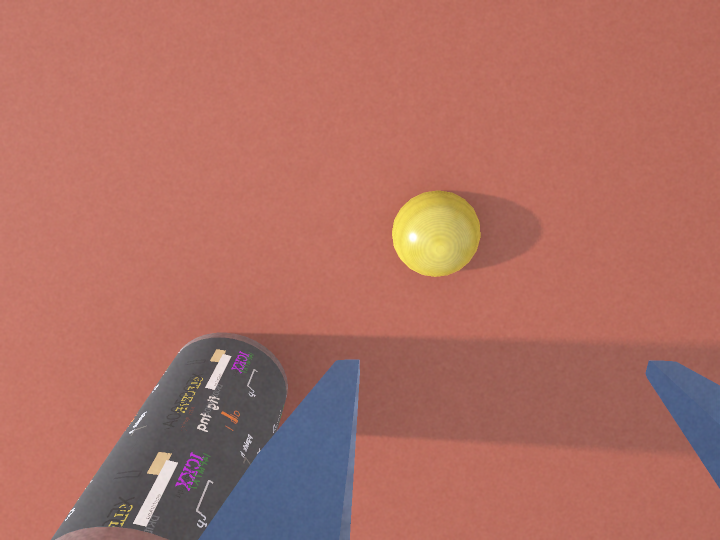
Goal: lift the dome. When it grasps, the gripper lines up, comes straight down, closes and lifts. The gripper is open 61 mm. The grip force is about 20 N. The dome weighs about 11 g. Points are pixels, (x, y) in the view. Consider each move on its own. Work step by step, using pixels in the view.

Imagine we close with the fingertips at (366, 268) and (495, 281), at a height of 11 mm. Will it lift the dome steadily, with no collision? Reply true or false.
Way in: clear.
The fingers overlap it by 3 mm from their tips.
They only catch its edge, so the first finger pushes it aside.
Answer: false

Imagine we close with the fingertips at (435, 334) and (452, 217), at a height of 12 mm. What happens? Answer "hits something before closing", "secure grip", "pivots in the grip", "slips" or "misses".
Way in: a finger hits the dome at (449, 220).
Answer: hits something before closing
